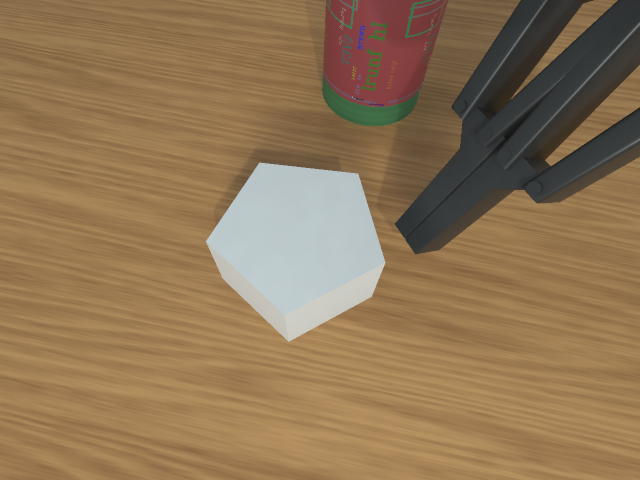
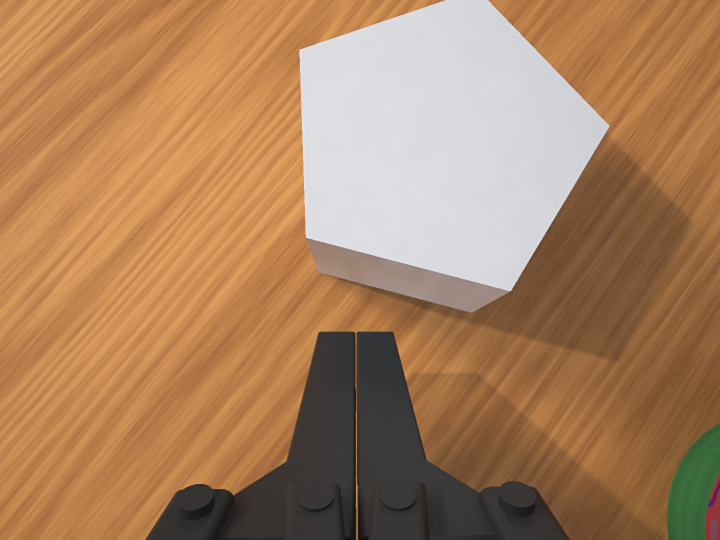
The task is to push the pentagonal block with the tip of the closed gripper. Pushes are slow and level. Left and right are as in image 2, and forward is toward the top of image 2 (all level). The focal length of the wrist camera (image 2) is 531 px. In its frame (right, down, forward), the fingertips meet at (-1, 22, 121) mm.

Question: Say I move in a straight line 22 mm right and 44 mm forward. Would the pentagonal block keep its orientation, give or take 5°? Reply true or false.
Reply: false

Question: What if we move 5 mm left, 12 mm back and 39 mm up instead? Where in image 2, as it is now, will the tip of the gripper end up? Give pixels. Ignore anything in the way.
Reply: (324, 445)

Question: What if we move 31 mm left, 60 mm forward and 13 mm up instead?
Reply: (218, 96)

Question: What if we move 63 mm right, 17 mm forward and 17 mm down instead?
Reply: (591, 304)

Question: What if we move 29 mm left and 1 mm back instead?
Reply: (226, 371)
